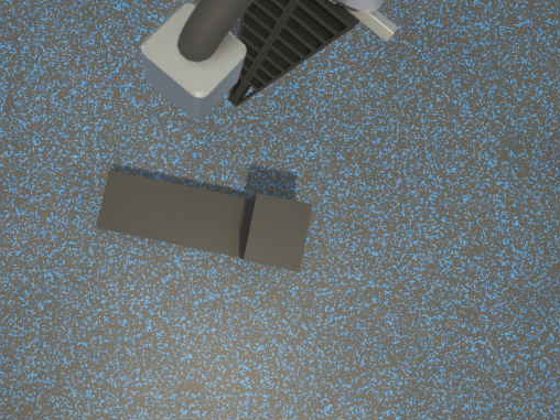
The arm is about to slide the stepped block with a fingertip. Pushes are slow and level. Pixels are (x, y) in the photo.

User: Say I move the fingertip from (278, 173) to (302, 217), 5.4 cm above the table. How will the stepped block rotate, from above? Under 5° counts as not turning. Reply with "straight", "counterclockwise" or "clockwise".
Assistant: clockwise

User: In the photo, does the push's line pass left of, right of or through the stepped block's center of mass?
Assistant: Right of it
